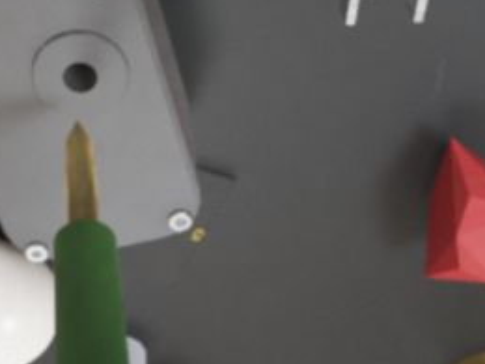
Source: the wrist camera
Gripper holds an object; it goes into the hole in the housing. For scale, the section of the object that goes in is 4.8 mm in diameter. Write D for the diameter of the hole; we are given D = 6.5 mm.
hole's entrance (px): (80, 77)
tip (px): (77, 121)
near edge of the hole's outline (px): (81, 62)
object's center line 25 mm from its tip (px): (82, 212)
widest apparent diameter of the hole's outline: 35 px
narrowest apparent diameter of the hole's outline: 30 px
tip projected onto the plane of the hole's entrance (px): (78, 101)
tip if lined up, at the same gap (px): (78, 97)
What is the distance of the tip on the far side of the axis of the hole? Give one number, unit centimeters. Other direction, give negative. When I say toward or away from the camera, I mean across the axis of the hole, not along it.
0.51
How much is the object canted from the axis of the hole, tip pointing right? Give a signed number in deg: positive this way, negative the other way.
-5
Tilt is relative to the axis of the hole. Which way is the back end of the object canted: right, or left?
It's canted right.
